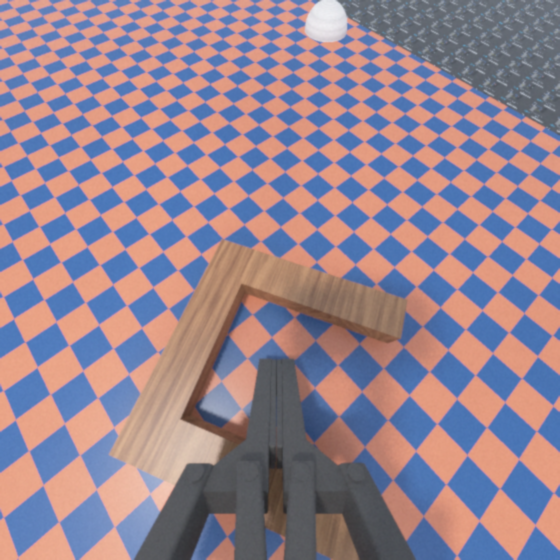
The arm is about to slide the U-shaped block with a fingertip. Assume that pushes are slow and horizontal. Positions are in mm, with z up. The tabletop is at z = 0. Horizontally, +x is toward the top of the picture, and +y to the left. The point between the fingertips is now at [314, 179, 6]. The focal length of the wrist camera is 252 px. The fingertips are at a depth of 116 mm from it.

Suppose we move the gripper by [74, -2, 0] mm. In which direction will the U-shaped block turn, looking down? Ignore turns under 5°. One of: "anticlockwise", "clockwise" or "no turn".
anticlockwise

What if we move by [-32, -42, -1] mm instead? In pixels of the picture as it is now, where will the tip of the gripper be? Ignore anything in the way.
[377, 450]

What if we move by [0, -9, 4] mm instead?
[296, 368]

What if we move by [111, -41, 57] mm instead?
[375, 81]

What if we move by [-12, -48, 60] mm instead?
[492, 409]
